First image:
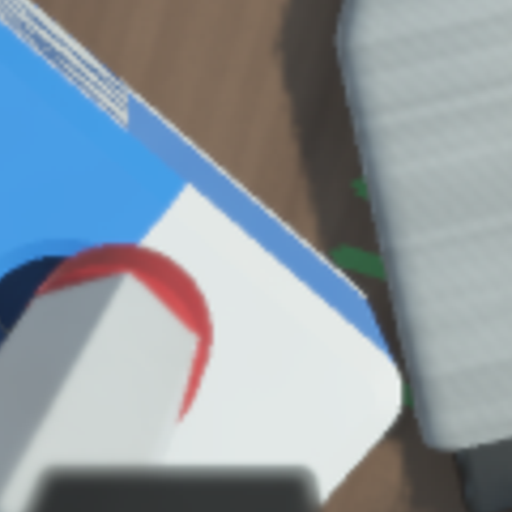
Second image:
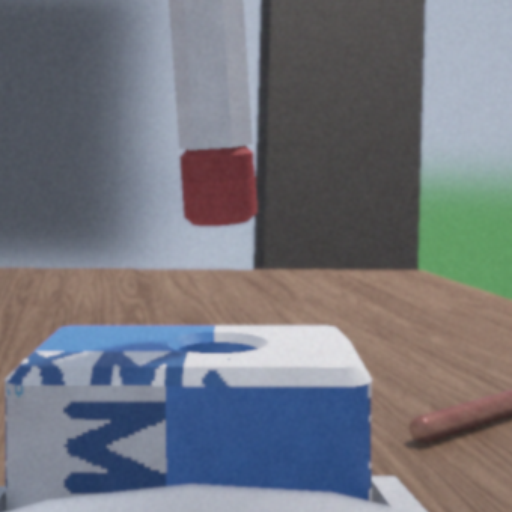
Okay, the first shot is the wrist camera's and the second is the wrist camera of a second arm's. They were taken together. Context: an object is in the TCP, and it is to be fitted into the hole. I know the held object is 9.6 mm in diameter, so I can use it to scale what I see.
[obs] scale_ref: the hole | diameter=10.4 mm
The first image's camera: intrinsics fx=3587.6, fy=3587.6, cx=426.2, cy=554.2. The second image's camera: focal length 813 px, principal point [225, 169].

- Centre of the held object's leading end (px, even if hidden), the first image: [123, 330]
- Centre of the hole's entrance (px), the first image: [62, 349]
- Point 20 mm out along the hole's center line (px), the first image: [56, 414]
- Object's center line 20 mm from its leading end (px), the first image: [85, 402]
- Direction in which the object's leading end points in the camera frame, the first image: [0.01, -0.23, 0.97]
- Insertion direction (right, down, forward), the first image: [-0.08, -0.22, 0.97]
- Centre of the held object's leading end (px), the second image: [220, 222]
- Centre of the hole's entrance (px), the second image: [217, 342]
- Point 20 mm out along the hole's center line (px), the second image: [216, 181]
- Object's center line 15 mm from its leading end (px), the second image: [213, 106]
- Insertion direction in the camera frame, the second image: [0.00, 1.00, 0.01]
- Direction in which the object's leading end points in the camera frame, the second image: [0.07, 1.00, 0.07]
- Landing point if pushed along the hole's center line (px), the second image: [221, 334]
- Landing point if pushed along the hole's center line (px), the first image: [123, 288]
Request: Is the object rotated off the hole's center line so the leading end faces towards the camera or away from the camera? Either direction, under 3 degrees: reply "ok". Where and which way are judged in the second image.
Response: Away
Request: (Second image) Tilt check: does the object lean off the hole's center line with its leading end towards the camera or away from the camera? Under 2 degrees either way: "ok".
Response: Away
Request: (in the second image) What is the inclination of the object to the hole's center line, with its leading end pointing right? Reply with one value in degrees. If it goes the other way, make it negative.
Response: 4
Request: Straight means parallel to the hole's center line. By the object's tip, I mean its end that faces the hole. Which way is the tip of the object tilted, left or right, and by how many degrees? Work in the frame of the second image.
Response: Right, 4 degrees
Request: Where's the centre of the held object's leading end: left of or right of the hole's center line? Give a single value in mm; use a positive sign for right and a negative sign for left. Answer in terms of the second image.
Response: 0.5
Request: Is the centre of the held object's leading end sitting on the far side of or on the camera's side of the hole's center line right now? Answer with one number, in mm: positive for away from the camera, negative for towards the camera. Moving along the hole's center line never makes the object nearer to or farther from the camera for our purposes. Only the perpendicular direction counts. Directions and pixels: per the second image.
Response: 4.9
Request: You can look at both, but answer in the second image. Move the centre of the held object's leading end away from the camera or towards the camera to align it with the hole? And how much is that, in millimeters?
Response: 4.9 mm towards
